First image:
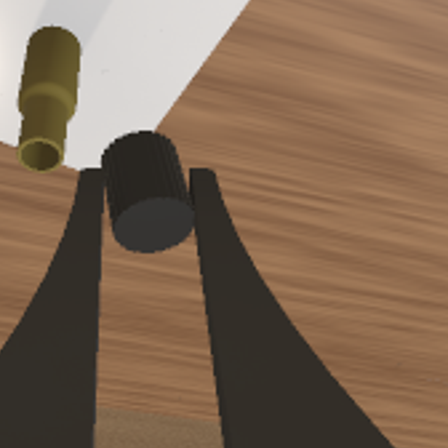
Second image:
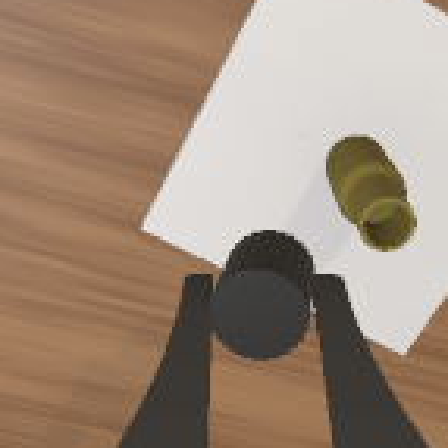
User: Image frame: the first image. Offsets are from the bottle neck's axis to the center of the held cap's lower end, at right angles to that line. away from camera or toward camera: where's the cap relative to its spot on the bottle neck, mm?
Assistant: toward camera, 9 mm

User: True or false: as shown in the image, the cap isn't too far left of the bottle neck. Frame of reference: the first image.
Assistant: True

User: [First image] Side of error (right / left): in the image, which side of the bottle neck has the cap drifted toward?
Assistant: Right

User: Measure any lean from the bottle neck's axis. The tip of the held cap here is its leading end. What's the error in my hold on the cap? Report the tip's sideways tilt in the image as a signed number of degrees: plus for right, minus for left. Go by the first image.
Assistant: -9°
